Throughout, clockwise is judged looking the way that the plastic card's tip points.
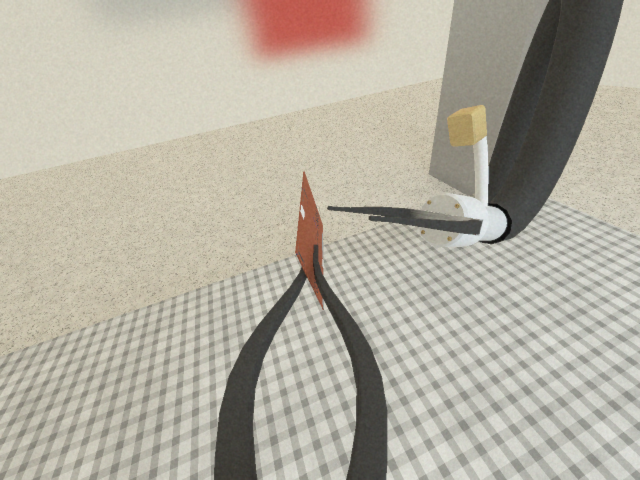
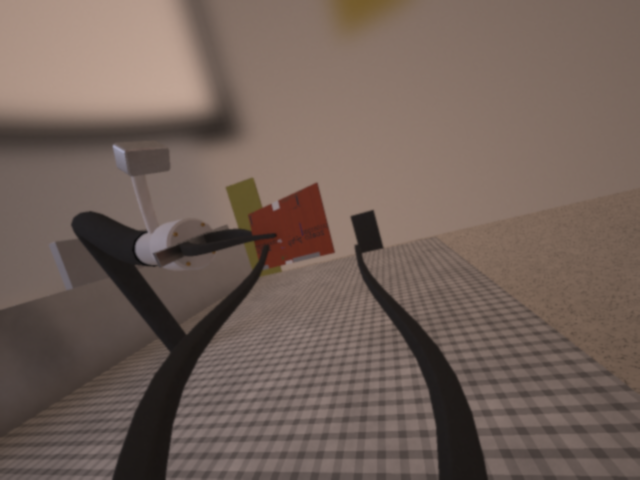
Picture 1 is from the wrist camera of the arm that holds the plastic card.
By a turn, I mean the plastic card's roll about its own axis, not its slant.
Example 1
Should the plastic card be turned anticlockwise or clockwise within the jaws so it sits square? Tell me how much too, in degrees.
15° clockwise
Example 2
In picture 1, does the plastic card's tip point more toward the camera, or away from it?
Away
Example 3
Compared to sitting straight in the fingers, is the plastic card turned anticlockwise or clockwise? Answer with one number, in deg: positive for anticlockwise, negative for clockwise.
15
